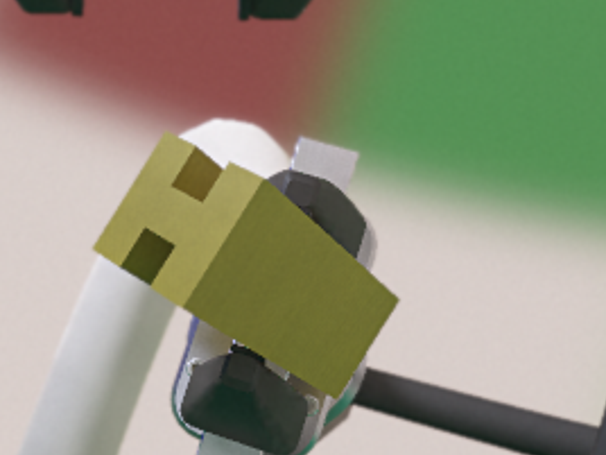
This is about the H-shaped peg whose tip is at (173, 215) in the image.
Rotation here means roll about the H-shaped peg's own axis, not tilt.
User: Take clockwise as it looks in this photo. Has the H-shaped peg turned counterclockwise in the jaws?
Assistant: No
